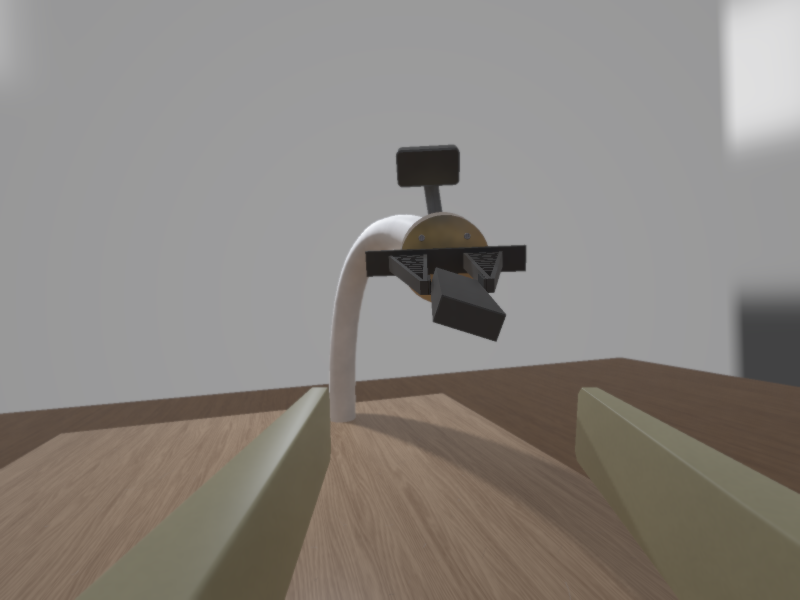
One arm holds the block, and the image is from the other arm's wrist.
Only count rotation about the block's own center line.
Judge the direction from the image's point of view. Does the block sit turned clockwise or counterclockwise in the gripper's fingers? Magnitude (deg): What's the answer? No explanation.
Clockwise, 20°
